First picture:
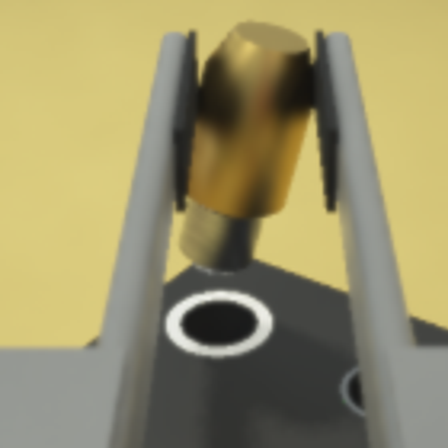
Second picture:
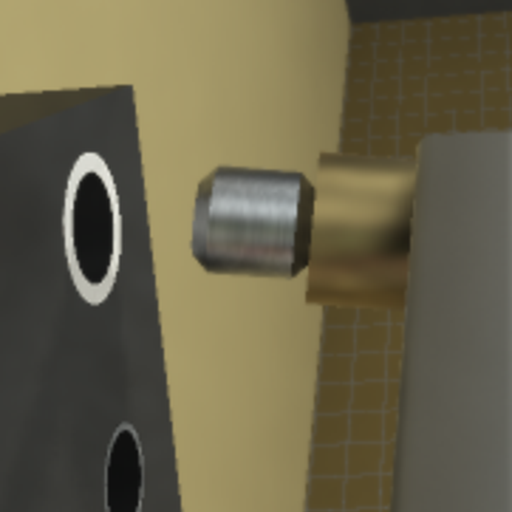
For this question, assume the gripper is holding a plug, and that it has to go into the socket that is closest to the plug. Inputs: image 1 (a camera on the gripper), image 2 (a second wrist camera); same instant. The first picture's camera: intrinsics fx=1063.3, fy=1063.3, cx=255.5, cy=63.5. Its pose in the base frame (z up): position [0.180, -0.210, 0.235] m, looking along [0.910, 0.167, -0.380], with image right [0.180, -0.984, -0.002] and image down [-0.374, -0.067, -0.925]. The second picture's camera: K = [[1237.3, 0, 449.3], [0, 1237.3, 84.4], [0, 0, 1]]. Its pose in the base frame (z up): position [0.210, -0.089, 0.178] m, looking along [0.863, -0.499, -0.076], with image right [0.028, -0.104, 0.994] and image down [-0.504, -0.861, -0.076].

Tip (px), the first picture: (213, 259)
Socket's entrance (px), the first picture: (219, 322)
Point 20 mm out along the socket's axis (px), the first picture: (217, 223)
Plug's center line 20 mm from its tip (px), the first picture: (240, 156)
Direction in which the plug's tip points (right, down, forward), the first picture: [-0.24, 0.91, 0.35]
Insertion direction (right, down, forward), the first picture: [0.00, 0.92, 0.38]
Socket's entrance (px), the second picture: (93, 227)
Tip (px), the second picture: (197, 217)
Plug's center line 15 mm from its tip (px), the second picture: (320, 227)
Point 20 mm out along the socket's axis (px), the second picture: (253, 216)
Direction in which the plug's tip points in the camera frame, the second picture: [-0.99, -0.09, -0.09]
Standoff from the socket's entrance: 13.2 mm
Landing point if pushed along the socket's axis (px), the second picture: (91, 224)
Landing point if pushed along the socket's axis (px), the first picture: (214, 323)

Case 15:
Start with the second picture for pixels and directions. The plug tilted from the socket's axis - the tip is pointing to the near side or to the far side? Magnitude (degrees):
11° to the near side

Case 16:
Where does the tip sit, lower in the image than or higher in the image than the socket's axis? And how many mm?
0.4 mm higher

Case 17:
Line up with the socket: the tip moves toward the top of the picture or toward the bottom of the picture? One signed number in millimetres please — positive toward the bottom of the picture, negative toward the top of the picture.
0.4

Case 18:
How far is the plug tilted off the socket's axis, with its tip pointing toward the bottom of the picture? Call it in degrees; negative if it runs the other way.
-9

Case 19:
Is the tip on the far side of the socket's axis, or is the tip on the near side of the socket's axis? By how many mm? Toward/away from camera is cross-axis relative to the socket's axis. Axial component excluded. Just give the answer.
0.8 mm to the near side

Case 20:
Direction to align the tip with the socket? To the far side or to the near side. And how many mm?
0.8 mm to the far side
